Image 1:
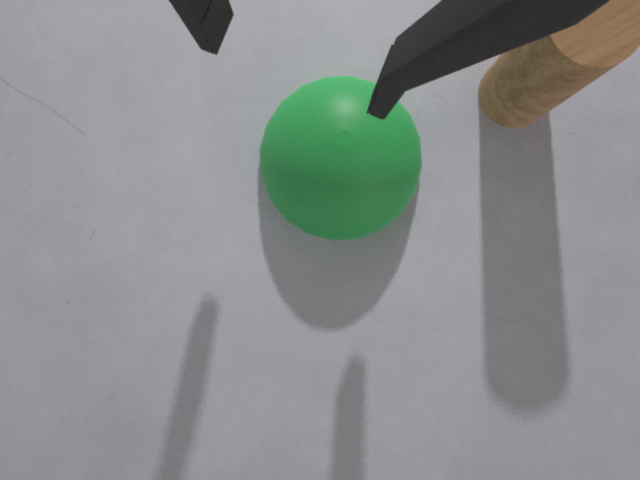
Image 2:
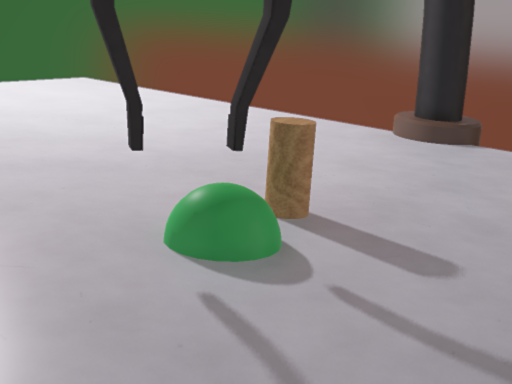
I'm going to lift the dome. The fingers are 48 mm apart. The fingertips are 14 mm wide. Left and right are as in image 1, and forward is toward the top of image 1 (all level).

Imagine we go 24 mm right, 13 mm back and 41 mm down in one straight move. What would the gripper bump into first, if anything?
The dome
